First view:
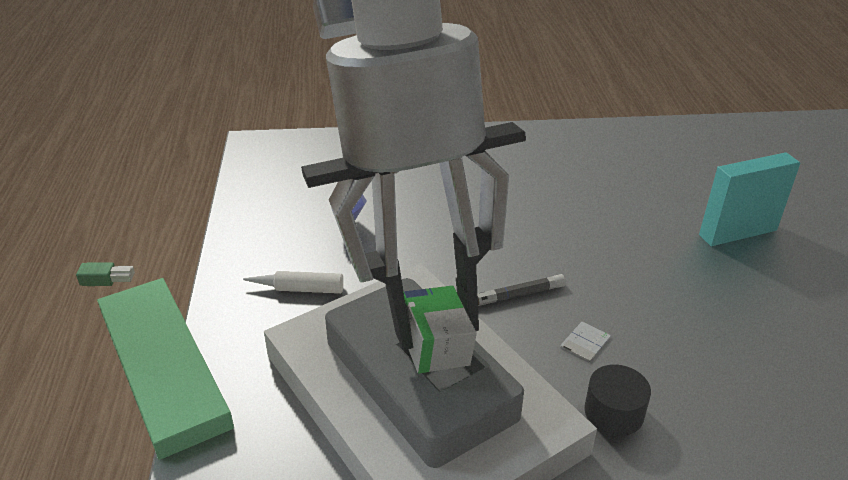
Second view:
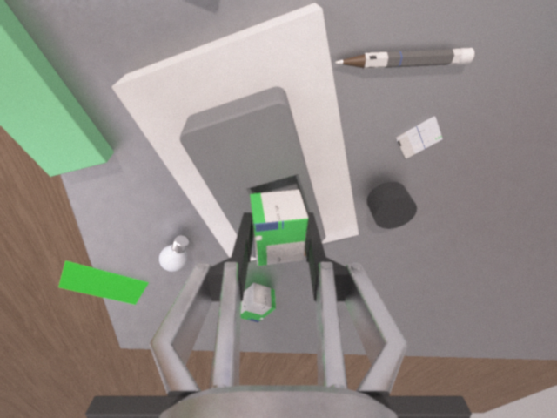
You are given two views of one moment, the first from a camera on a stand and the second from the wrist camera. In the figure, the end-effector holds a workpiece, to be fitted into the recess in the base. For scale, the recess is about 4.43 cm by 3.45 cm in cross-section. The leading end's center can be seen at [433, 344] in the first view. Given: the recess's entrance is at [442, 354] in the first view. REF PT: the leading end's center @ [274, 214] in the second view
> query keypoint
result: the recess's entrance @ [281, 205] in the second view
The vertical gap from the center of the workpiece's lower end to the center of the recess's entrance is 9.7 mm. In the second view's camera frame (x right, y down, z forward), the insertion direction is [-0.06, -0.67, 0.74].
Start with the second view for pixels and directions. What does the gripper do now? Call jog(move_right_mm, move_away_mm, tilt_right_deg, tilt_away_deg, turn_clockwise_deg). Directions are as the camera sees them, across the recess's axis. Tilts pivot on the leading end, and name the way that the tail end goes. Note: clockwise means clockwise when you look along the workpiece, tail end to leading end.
jog(5.6, 1.2, -5, -2, -17)
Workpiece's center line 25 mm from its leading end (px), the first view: [438, 315]
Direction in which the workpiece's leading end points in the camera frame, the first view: [-0.10, 0.79, 0.61]
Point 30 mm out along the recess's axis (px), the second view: [284, 235]
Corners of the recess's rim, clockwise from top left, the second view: [249, 190], [296, 176], [310, 219], [269, 230]
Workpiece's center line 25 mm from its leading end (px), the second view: [280, 240]
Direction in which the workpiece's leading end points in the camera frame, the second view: [-0.16, -0.68, 0.72]
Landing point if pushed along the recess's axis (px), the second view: [274, 205]
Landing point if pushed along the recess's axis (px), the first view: [433, 355]

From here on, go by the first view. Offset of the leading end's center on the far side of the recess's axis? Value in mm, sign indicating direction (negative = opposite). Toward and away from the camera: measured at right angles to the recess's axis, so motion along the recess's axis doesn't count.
-1
